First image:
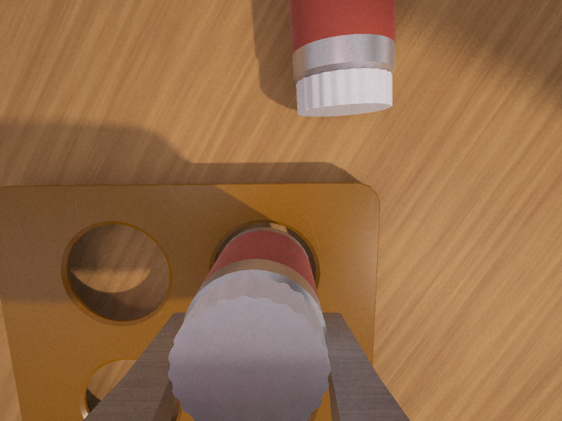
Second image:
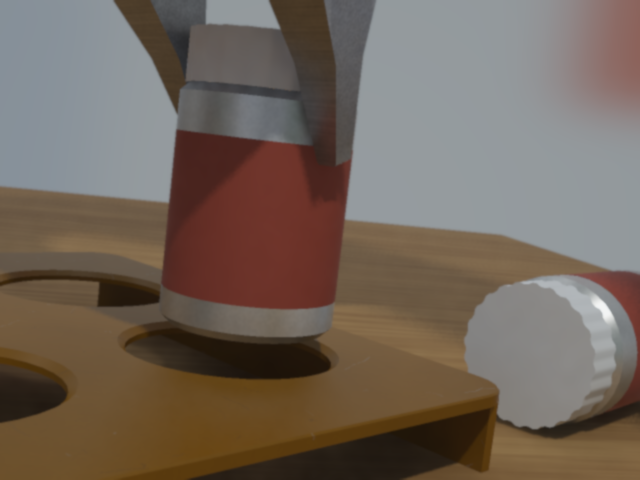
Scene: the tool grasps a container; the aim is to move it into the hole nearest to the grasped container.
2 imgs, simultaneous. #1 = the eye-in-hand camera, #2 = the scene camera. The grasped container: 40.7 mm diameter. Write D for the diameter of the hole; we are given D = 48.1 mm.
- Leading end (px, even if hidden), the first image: [264, 270]
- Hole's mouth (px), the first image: [264, 273]
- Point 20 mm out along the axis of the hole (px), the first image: [261, 292]
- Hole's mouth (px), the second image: [229, 346]
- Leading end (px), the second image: [245, 323]
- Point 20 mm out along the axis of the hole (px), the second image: [238, 262]
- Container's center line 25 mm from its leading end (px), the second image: [256, 218]
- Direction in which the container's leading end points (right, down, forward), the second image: [-0.12, 0.99, 0.12]
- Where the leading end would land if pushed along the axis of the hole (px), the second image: [242, 345]
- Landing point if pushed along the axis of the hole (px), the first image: [264, 266]

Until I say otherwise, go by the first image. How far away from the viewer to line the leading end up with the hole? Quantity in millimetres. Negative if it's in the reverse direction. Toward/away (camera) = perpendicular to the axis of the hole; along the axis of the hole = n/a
+3.7

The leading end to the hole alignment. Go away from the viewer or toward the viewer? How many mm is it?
3.7 mm away
